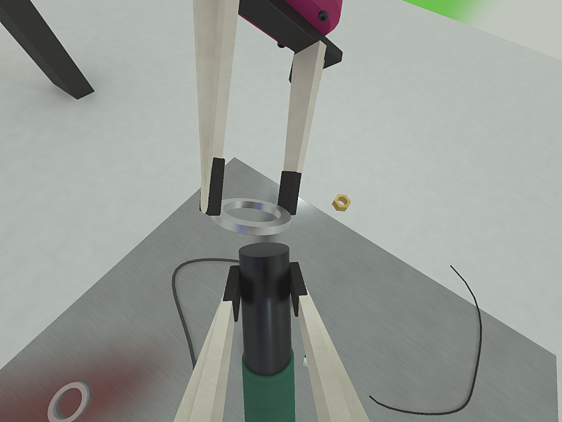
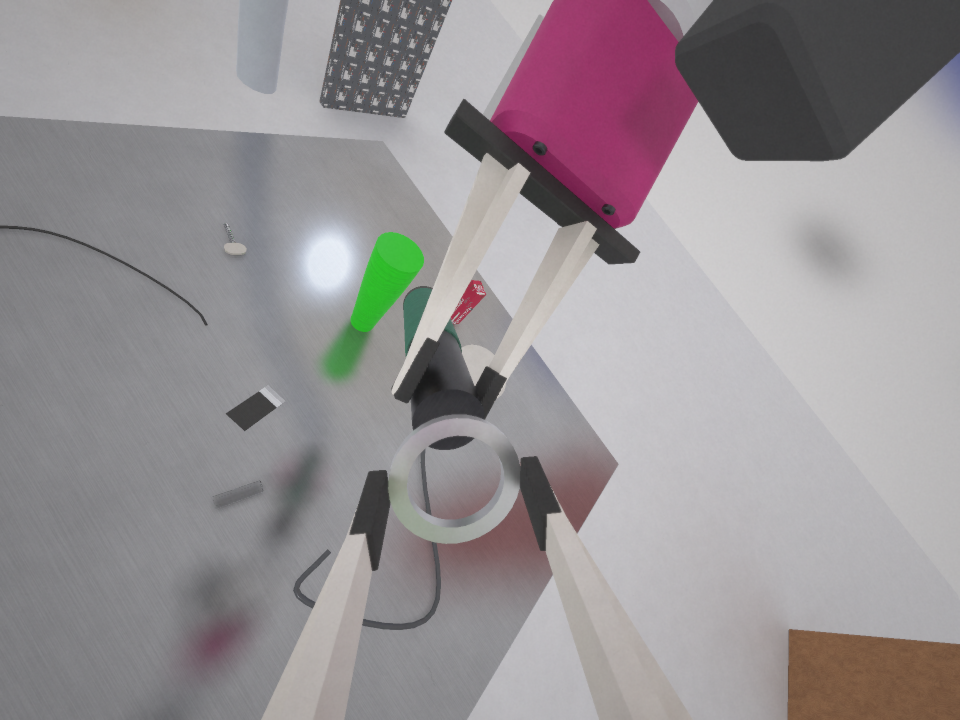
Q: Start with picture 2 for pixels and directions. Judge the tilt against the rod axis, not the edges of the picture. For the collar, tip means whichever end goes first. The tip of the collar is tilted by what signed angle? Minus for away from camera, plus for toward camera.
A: -17°

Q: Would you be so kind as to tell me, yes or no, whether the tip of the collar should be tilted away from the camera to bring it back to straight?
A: No

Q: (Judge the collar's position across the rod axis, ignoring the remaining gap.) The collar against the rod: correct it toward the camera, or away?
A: toward the camera

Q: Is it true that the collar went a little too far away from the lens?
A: Yes
